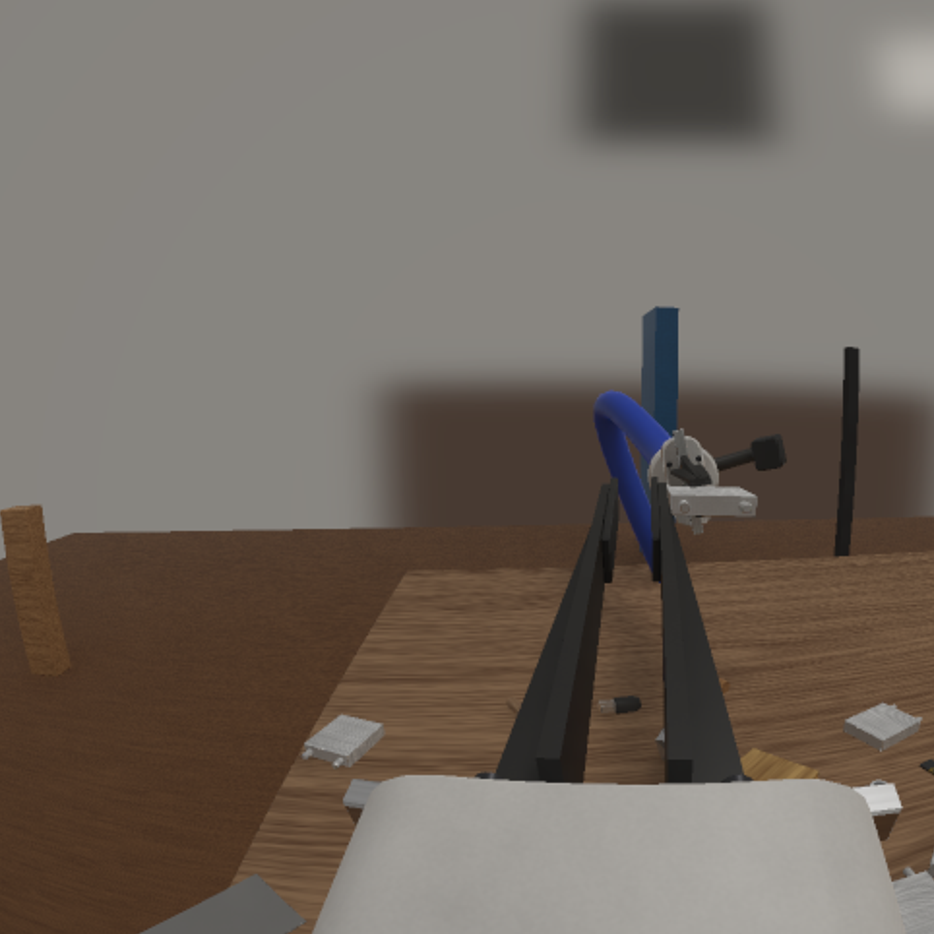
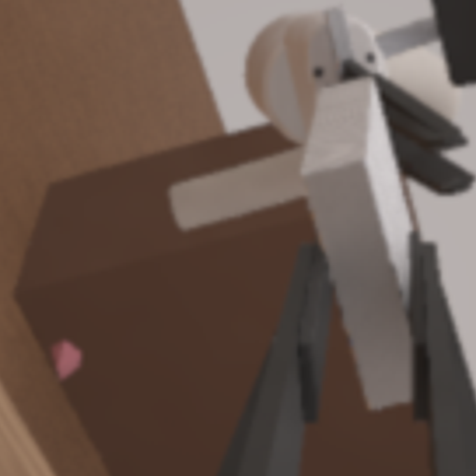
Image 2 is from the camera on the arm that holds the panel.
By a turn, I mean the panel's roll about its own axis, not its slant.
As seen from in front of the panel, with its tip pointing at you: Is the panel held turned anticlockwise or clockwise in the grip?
clockwise

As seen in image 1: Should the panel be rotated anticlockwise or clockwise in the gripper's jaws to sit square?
anticlockwise

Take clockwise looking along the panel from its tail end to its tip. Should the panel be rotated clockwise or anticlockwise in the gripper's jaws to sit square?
clockwise

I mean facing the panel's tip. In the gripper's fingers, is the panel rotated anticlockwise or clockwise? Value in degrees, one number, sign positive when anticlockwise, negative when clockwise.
-12

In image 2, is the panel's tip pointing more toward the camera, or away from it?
away
